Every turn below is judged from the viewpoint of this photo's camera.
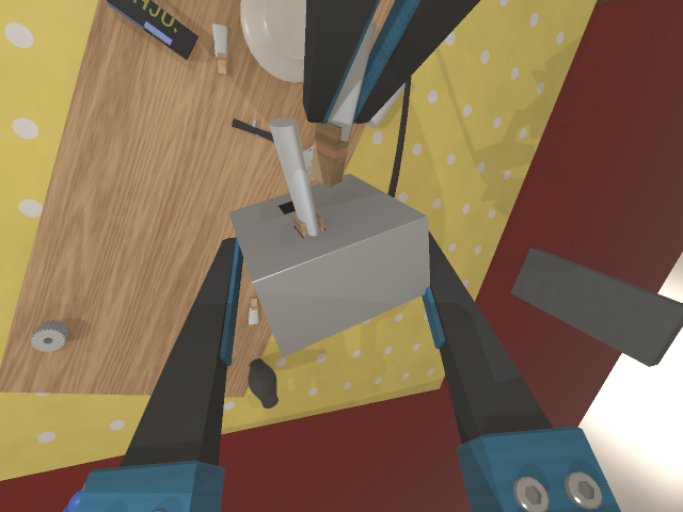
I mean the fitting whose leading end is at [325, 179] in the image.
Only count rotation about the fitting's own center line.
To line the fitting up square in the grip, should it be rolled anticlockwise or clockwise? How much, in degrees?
28 degrees clockwise
